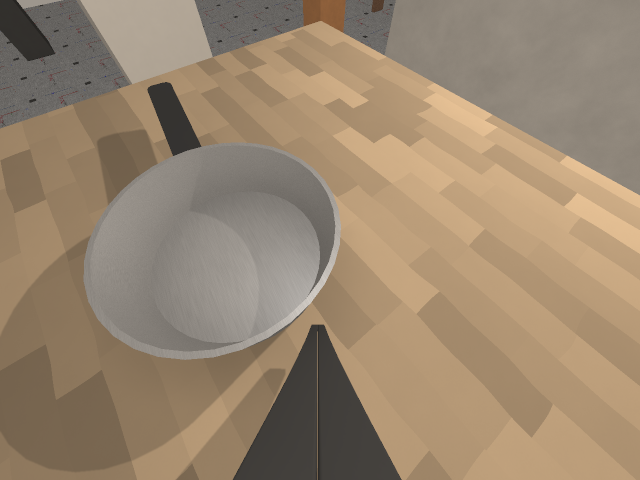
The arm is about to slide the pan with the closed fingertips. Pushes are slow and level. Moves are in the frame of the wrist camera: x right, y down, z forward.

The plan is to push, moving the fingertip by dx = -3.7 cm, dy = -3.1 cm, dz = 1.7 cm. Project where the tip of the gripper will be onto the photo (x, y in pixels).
(263, 272)

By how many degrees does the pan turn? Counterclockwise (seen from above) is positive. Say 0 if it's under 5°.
0

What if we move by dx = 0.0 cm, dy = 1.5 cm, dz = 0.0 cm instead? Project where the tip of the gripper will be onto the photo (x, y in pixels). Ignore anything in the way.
(317, 353)

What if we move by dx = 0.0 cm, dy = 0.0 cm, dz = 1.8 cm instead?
(318, 318)
